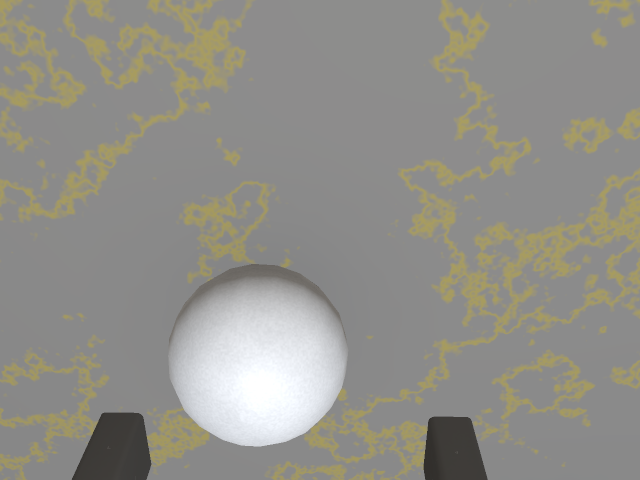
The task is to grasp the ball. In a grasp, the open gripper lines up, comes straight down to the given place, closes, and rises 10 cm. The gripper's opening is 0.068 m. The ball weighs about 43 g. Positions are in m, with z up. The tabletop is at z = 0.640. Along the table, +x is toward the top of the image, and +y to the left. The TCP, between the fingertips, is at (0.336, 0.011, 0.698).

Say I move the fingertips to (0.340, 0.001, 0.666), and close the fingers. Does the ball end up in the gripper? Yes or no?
No

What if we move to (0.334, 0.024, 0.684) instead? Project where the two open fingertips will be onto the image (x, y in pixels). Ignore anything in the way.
(115, 404) and (369, 407)

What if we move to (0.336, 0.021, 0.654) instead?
(152, 332) and (373, 334)
